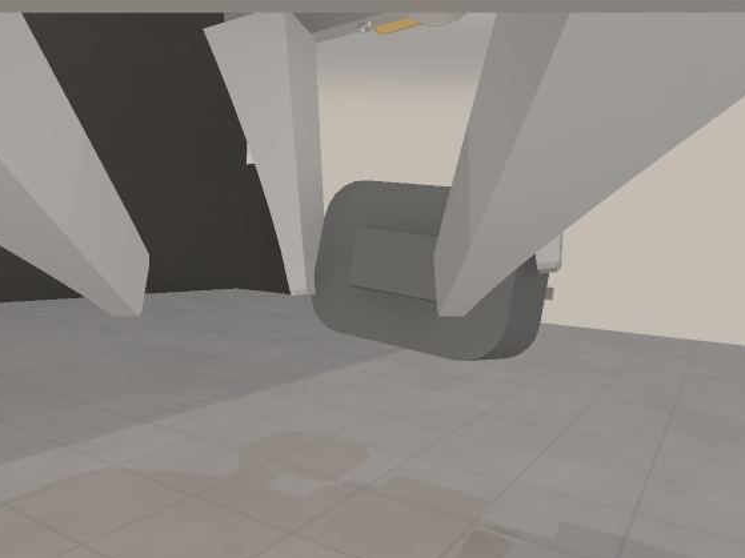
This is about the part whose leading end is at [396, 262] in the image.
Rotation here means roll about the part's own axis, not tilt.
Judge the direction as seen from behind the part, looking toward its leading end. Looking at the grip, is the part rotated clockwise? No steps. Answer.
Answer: No
